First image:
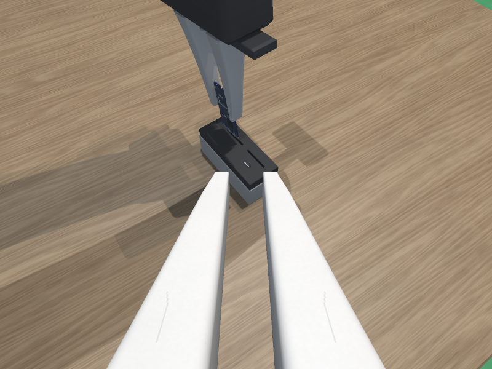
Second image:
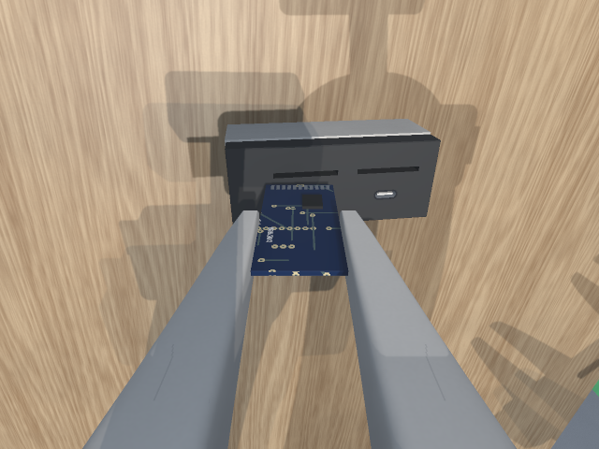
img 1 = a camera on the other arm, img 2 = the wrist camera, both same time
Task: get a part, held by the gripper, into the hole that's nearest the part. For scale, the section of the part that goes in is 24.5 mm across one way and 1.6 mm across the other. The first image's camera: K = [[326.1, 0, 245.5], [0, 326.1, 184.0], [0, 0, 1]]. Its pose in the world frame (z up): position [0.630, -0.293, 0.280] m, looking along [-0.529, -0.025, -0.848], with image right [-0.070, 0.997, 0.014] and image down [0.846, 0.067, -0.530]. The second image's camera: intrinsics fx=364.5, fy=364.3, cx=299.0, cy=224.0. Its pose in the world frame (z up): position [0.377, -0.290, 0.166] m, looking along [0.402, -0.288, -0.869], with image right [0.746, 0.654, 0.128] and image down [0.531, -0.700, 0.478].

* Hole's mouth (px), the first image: (234, 136)
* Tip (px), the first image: (230, 131)
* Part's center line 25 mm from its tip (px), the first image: (226, 111)
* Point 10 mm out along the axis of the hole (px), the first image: (234, 129)
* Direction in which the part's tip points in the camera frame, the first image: [0.10, 0.59, 0.80]
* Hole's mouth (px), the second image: (306, 174)
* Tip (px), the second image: (299, 186)
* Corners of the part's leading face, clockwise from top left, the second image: (266, 184), (332, 184), (332, 188), (266, 188)
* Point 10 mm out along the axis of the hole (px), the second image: (310, 184)
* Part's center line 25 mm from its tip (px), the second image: (299, 221)
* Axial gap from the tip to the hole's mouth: 6.0 mm
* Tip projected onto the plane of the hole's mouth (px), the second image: (297, 180)
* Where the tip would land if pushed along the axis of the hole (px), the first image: (230, 135)
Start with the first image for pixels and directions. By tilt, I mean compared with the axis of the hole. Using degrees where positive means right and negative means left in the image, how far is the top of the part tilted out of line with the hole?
-6°
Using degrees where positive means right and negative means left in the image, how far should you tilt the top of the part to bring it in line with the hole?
6°
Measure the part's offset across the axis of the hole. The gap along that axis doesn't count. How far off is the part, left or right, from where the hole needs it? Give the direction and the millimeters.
3.8 mm left
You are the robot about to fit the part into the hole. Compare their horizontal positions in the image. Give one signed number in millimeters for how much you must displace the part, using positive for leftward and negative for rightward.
-3.8 mm
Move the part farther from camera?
No
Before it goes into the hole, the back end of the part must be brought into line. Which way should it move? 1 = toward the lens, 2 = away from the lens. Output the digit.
1
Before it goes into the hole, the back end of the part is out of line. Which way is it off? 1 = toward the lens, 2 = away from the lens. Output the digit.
2
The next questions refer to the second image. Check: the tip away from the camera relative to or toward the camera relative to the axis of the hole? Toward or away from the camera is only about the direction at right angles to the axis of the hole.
Away
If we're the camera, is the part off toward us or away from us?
away from us
